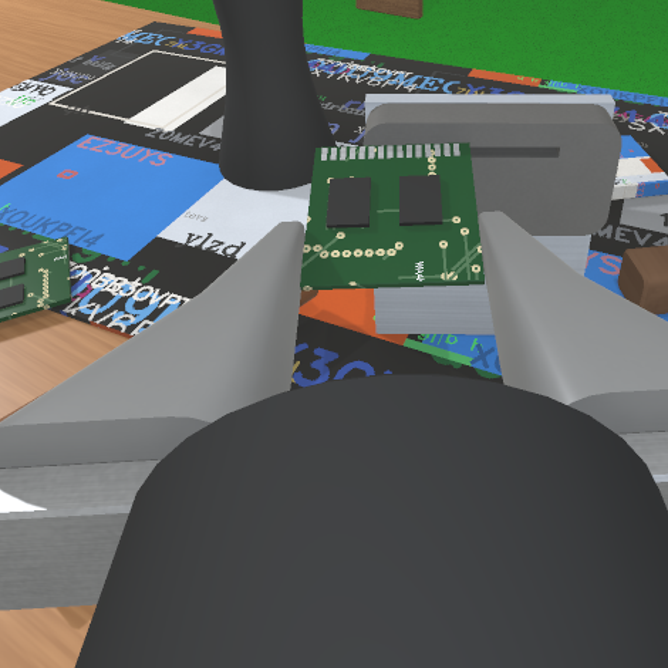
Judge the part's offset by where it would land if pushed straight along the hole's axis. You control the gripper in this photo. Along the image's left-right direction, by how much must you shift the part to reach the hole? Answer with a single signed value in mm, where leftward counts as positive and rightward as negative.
-19 mm
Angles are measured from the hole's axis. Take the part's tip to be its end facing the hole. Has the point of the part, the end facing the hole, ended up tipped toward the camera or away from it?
Toward the camera
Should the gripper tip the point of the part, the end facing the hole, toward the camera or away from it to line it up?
Away from it
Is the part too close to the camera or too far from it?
Too close
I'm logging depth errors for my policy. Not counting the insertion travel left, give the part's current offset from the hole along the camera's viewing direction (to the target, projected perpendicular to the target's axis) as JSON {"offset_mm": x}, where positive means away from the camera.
{"offset_mm": -3}
